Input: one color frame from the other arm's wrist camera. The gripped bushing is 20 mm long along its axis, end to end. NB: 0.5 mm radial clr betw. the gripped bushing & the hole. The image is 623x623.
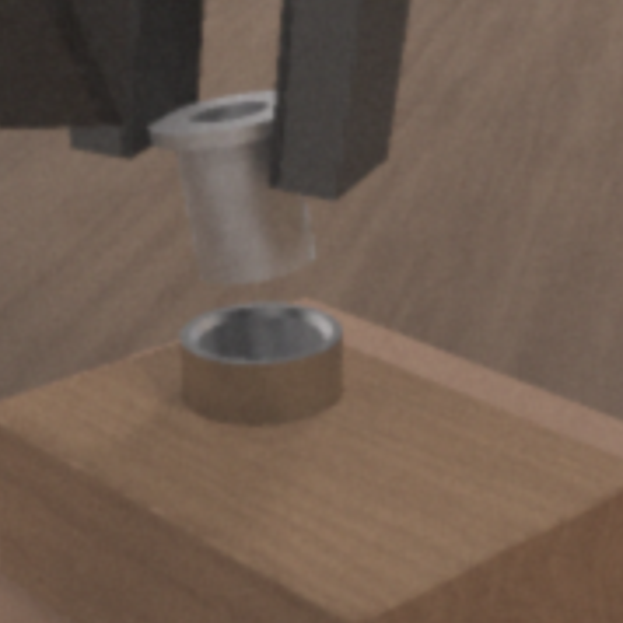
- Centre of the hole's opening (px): (261, 332)
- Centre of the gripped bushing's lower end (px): (257, 264)
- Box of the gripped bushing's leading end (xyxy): [199, 244, 315, 284]
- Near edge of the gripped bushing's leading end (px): (257, 281)
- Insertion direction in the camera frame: [0.01, 0.97, 0.26]
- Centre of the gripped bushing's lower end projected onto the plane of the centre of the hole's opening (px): (259, 326)
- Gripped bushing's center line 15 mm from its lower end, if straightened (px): (254, 150)
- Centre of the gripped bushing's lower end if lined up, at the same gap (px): (259, 269)

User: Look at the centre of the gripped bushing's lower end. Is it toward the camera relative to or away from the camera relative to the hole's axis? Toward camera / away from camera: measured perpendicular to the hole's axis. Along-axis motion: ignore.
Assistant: Away

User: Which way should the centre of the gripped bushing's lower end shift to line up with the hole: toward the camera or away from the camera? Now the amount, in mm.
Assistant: 2.1 mm toward

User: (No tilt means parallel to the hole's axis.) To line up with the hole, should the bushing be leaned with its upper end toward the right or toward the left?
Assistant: Its upper end should be leaned toward the right.

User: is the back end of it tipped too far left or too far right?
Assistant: left

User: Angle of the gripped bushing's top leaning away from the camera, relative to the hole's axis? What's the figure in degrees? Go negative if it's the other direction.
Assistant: 3

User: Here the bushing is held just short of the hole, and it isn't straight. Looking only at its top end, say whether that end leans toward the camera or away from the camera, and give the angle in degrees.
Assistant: Away from the camera, 3°

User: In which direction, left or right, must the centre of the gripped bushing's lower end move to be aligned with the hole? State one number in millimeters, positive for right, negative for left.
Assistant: 0.2
